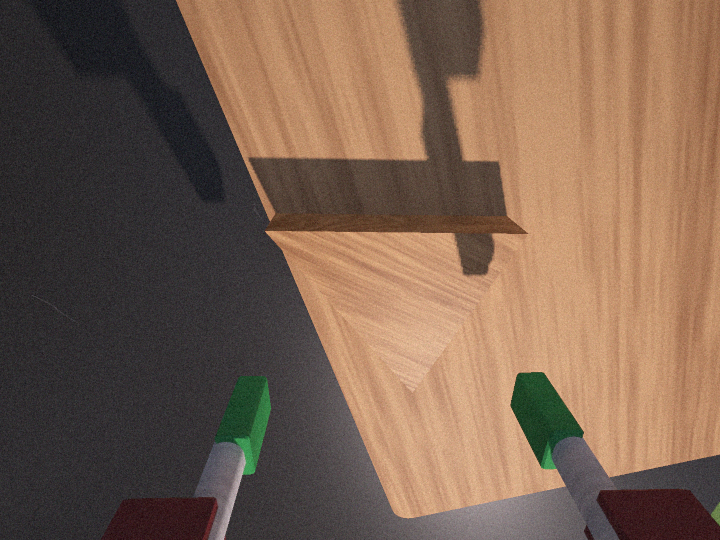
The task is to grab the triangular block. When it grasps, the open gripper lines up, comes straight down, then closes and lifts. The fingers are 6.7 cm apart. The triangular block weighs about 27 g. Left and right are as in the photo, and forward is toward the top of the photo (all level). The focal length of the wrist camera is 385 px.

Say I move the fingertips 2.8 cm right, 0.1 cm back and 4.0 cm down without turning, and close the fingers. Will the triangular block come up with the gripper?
No.

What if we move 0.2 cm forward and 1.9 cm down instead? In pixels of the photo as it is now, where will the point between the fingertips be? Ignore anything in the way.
(387, 345)

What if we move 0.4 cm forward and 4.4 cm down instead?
(381, 298)
